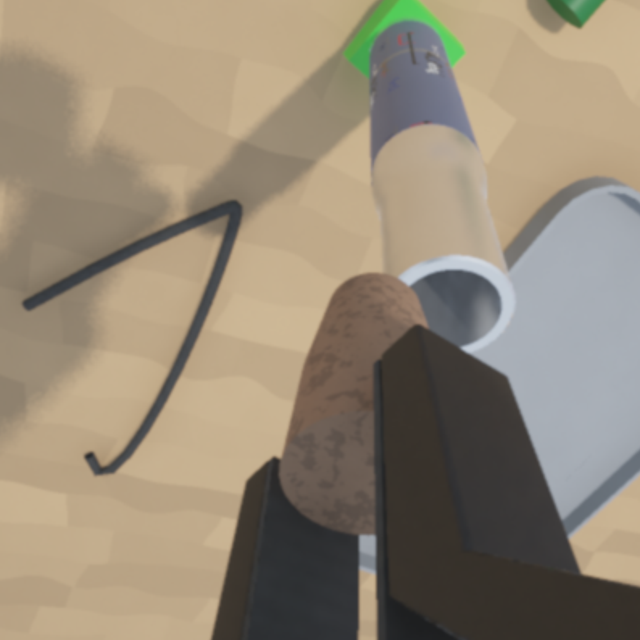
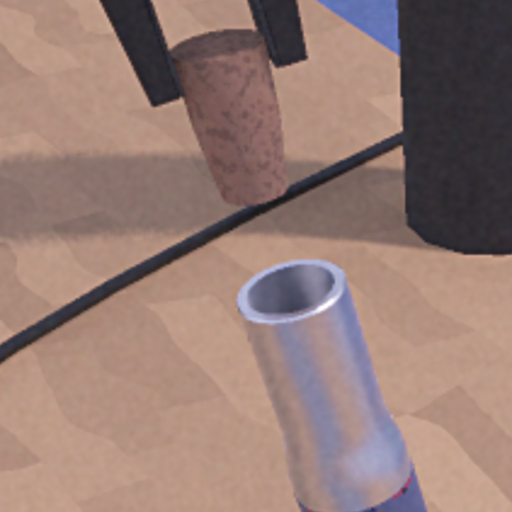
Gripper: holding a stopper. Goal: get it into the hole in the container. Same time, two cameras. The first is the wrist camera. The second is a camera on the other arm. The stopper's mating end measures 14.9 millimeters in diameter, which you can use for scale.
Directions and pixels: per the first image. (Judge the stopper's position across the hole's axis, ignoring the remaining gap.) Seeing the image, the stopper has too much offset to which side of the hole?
The left
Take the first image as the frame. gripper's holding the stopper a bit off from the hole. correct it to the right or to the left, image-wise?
to the right
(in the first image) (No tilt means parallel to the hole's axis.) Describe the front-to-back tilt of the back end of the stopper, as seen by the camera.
Leaning toward the camera
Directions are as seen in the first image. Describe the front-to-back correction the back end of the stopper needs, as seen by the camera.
Leaning away from the camera
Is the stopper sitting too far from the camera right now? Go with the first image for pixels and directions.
No
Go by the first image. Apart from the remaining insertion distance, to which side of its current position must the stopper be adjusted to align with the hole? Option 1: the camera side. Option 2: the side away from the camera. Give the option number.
2
